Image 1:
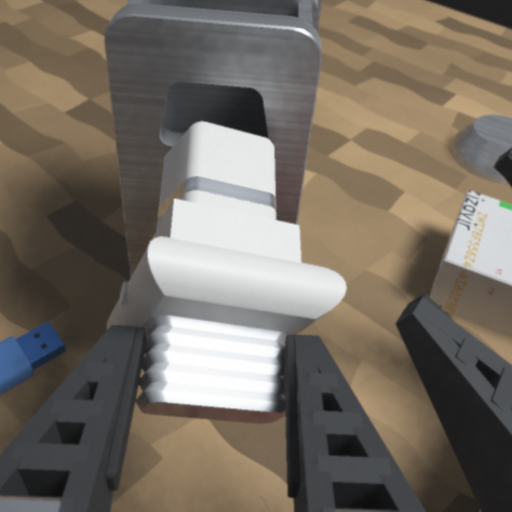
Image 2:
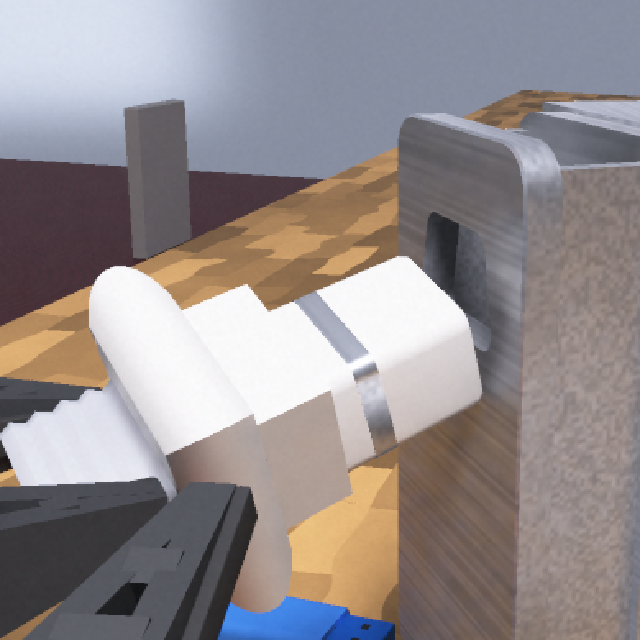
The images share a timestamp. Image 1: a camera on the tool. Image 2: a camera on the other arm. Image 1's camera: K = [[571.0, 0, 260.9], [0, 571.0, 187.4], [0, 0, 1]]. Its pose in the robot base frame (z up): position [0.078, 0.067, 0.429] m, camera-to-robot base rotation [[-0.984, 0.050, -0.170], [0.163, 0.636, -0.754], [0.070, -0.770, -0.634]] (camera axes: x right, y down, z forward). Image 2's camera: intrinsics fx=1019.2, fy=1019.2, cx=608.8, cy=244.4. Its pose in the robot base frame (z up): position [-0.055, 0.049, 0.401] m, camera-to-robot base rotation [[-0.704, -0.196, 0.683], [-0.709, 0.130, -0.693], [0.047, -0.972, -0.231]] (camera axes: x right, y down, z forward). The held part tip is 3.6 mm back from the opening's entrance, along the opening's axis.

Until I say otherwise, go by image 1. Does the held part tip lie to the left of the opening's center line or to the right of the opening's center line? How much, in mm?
right, 3.3 mm

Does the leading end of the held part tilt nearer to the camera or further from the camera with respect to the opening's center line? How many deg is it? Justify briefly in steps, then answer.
Leading end at (224, 150)
50 mm back along its center line: (215, 376)
If it were straight, that would be at (193, 336)
The difference has a component of 47.9 px further from the camera
At about 3.52 px/mm, that's 47.9 / 3.52 = 13.6 mm
Its back end leans asin(13.6 / 50) = 16° that way, so its leading end points nearer to the camera
=> nearer, 16°

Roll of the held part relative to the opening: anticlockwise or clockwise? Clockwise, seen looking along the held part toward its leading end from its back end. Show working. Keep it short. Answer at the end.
Across its leading end, its midline runs from (176, 138) to (269, 161)
Matched to the opening, that would run from (174, 148) to (273, 151)
So it's rolled about 19° clockwise
=> clockwise

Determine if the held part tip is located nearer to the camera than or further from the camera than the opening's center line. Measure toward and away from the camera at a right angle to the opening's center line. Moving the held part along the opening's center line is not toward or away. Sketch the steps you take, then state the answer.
Image 1: leading end at (224, 150), opening at (214, 118)
Image 2: leading end at (438, 321), opening at (453, 277)
Let g be the gap along the axis, d the offset away from image 1's camera, and s the offset to the right in image 1
s ≈ 3.3 mm
In image 1 it looks 6.4 mm out along the axis: 0.55 g + 0.84 d - 0.02 s = 6.4
In image 2 it looks 2.9 mm out along the axis: 0.92 g + 0.16 d - 0.37 s = 2.9
Solving: g = 3.5 mm, d = 5.4 mm
=> further

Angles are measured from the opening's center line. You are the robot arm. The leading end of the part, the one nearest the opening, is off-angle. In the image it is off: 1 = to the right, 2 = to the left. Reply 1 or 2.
2

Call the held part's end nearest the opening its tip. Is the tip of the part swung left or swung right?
It's swung left.
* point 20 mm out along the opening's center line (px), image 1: (203, 173)
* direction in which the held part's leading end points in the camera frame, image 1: [-0.01, -0.83, 0.56]
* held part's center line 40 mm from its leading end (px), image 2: (169, 449)
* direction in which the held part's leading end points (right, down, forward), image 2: [0.78, -0.37, 0.51]
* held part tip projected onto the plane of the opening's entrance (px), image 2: (460, 318)
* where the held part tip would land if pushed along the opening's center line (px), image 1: (225, 140)

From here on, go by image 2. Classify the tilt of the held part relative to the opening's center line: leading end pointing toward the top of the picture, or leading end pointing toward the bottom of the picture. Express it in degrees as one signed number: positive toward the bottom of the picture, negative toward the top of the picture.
-17

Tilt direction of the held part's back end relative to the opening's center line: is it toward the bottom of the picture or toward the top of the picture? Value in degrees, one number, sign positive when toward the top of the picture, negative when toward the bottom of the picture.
-17
